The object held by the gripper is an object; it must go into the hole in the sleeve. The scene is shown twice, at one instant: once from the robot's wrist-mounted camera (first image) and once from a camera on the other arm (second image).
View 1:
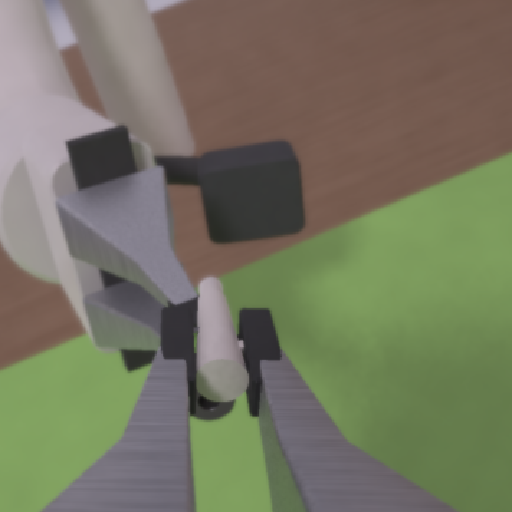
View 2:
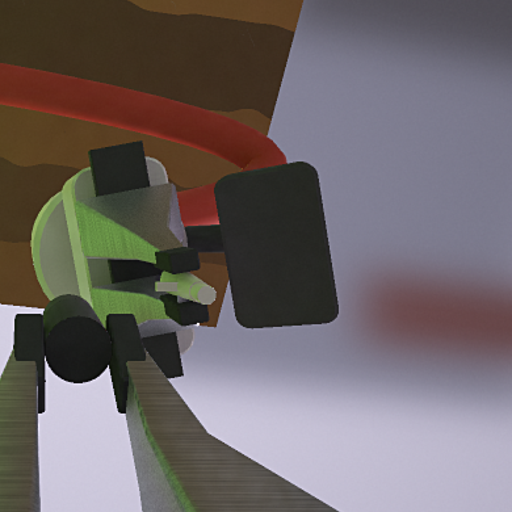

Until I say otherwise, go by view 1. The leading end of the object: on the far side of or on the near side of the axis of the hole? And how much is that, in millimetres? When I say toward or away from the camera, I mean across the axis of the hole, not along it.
near side, 31.2 mm

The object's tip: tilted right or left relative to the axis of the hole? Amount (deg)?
0°

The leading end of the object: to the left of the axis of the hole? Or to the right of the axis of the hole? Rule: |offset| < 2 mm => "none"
right

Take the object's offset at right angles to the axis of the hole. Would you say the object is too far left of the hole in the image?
No
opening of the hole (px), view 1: (208, 401)
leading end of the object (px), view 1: (210, 286)
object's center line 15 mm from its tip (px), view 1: (216, 332)
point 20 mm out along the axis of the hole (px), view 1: (215, 475)
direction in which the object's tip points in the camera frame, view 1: [0.03, -0.42, 0.91]
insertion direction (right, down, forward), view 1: [0.03, -0.42, 0.91]
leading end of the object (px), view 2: (206, 295)
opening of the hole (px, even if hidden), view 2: (68, 320)
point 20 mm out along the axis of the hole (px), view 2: (63, 304)
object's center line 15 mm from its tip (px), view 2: (187, 286)
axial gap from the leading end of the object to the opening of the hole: 4.3 mm
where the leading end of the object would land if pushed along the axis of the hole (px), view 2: (213, 298)
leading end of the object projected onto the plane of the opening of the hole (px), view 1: (209, 275)
